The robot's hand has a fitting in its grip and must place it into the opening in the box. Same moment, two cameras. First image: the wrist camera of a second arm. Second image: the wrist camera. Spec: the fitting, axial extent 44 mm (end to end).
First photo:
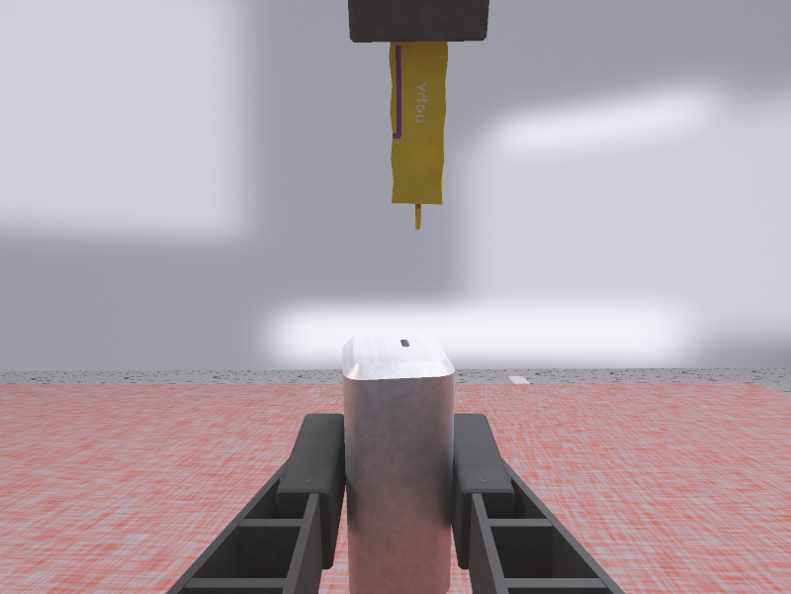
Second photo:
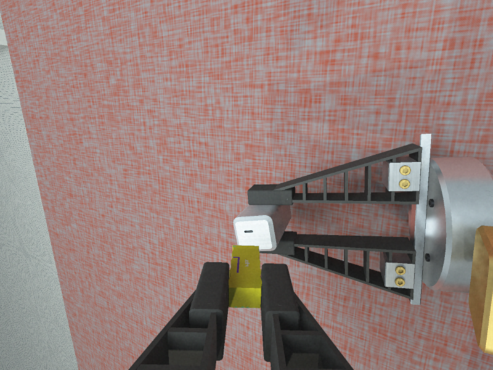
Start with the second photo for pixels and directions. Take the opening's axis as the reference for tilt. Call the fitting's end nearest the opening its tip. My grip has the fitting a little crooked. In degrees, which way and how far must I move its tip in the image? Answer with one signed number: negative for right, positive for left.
-18°

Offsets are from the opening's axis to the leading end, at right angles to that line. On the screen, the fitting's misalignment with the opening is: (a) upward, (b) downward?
(a) upward

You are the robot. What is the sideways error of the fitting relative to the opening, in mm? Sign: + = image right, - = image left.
+7.7 mm

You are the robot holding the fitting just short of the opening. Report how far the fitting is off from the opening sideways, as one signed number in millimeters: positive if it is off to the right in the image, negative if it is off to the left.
+7.7 mm
